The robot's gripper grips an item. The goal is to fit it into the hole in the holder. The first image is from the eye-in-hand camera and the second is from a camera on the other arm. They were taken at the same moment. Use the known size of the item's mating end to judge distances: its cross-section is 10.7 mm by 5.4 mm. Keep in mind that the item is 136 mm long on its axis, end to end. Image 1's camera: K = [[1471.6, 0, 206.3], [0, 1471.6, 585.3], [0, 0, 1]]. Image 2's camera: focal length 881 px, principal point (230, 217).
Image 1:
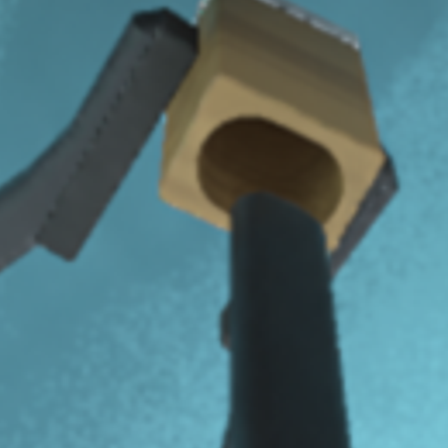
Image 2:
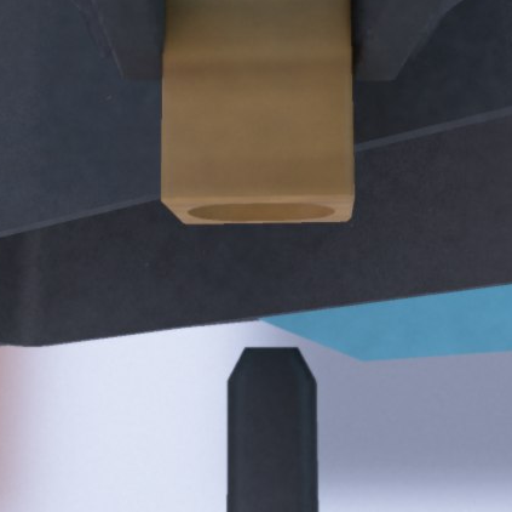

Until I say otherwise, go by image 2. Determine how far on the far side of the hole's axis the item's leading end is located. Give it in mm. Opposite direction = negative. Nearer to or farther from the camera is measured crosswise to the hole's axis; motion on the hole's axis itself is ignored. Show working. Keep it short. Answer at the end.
Image 2: leading end at (271, 347), hole at (261, 212)
Image 1: leading end at (276, 212), hole at (270, 177)
Let g be the gap along the axis, d the offset away from image 2's camera, and s the offset to the right in image 2
s ≈ 1.1 mm
In image 2 it looks 16.1 mm out along the axis: 0.99 g + 0.17 d = 16.1
In image 1 it looks 3.6 mm out along the axis: 0.38 g - 0.76 d - 0.52 s = 3.6
Solving: g = 15.8 mm, d = 2.4 mm
=> 2.4
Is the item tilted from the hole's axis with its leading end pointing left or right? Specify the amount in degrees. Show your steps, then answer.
Leading end at (271, 347)
10 mm back along its center line: (271, 433)
If it were straight, that would be at (271, 433)
The difference has a component of 0.1 px right
At about 8.48 px/mm, that's 0.1 / 8.48 = 0.0 mm
Its tail end leans asin(0.0 / 10) = 0° that way
=> 0°
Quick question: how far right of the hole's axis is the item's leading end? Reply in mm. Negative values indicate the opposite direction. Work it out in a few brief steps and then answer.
Leading end at (271, 347), hole at (261, 212)
Gap along the axis ≈ 15.9 mm
Pushed straight in, it lands at (270, 216)
Its miss has a component of 9.3 px right
Scale that way ≈ 8.24 px/mm
Offset = 9.3 / 8.24 = 1.1 mm
=> 1.1
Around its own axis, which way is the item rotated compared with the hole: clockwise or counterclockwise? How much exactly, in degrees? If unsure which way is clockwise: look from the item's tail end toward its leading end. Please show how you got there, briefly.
Across its leading end, its midline runs from (244, 347) to (298, 347)
Matched to the hole, that would run from (244, 347) to (298, 347)
So it's rolled about 0°
=> 0°
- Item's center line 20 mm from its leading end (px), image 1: (282, 299)
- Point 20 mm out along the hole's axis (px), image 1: (274, 253)
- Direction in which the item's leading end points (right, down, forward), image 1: [0.01, -0.62, 0.79]
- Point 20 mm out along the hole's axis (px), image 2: (261, 382)
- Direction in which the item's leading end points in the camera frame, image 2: [0.00, -0.99, 0.16]
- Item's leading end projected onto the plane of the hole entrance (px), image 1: (273, 154)
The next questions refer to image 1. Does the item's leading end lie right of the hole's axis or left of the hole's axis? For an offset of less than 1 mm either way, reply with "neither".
neither
